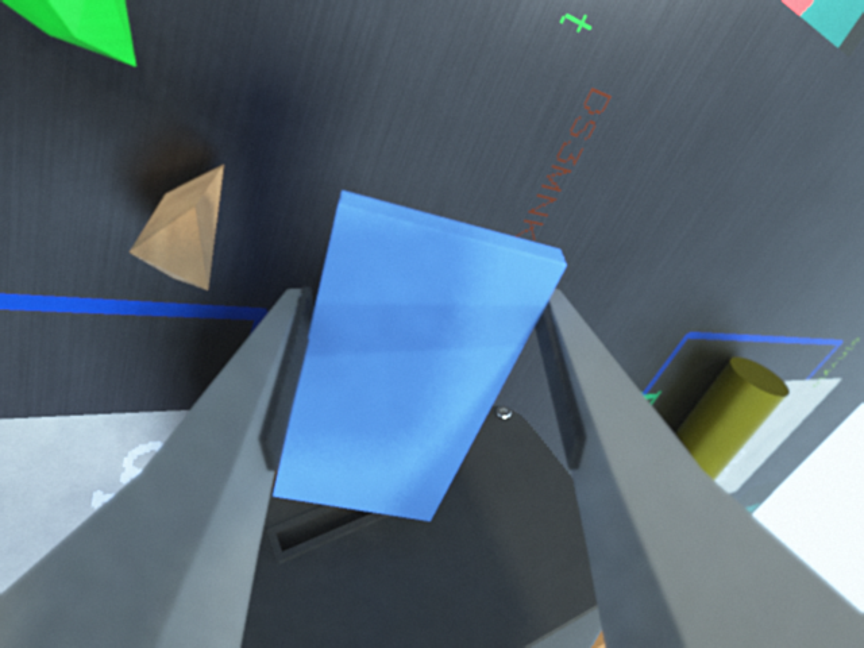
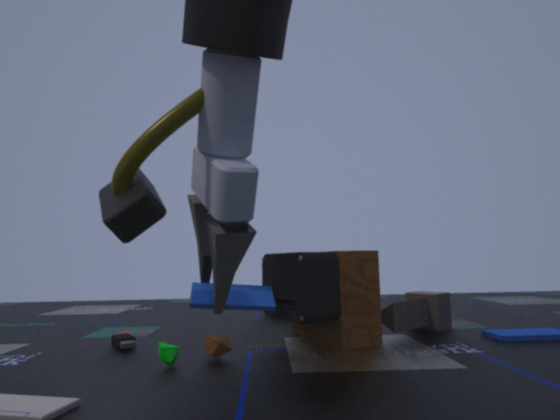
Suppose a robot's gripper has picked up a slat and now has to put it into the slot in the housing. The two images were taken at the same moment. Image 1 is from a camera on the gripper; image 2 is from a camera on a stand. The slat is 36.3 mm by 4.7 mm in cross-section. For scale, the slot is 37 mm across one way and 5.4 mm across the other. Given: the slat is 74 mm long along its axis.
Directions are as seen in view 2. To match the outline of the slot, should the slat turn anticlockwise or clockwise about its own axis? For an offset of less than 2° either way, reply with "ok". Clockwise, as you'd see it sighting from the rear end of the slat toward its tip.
Anticlockwise
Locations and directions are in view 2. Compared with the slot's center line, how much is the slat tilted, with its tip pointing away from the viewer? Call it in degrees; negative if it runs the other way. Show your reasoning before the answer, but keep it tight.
If it were straight, the slat would be seen about 66° from end-on
It's seen about 81° from end-on
Its rear end leans 81 - 66 = 15° away from the viewer, so its tip points toward the viewer
So: -15
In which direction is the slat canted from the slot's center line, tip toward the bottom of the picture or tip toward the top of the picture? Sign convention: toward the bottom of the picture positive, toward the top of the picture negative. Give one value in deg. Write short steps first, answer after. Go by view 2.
Tip at (273, 298)
50 mm back along its center line: (217, 295)
If it were straight, that would be at (220, 301)
The difference has a component of 5.7 px toward the top of the picture
At about 1.16 px/mm, that's 5.7 / 1.16 = 4.9 mm
Its rear end leans asin(4.9 / 50) = 6° that way, so its tip points toward the bottom of the picture
So: 6
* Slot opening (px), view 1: (352, 511)
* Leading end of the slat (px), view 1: (354, 500)
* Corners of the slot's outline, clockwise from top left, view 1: (275, 532), (414, 475), (423, 491), (282, 552)
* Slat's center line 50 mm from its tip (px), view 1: (414, 341)
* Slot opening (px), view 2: (284, 302)
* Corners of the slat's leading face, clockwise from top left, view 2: (271, 286), (275, 306), (275, 311), (270, 290)
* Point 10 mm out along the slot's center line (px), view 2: (274, 302)
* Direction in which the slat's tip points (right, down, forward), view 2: [0.98, 0.07, 0.16]
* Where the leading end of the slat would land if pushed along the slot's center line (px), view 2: (284, 297)
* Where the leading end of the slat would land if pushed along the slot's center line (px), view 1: (357, 526)
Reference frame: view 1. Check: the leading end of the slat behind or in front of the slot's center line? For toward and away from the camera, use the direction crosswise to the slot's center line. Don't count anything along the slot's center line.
In front
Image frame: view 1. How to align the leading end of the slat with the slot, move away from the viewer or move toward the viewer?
Away
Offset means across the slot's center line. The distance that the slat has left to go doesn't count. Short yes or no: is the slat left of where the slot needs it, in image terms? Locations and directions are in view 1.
No
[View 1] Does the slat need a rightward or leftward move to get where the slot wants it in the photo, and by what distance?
Leftward, 0.9 mm
